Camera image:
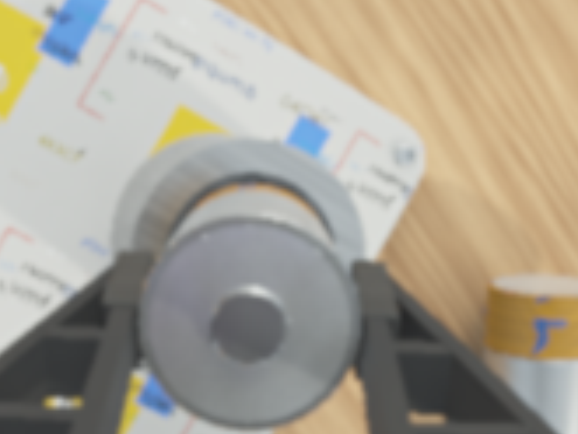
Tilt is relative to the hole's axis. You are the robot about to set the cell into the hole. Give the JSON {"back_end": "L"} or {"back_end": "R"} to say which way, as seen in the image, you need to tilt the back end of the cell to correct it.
{"back_end": "R"}
